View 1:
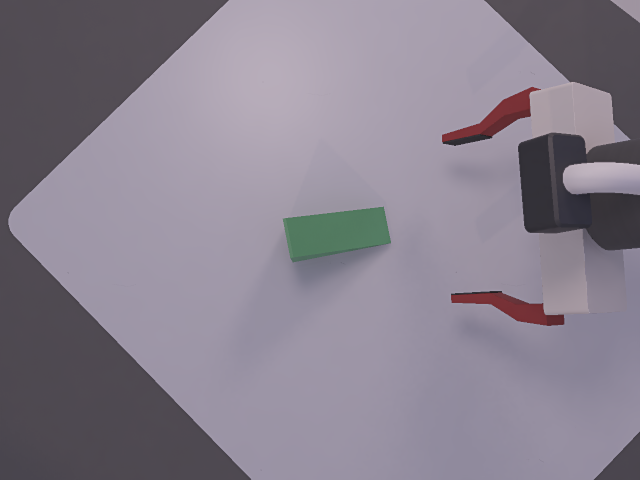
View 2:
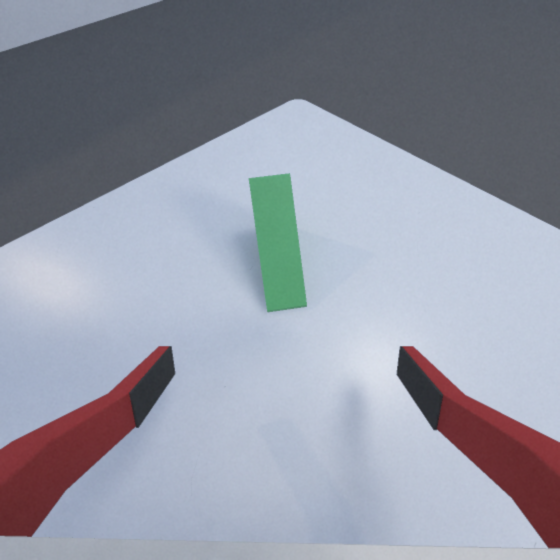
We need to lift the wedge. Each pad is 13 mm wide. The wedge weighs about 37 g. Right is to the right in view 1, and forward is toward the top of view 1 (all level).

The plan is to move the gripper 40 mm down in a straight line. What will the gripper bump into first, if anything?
The table
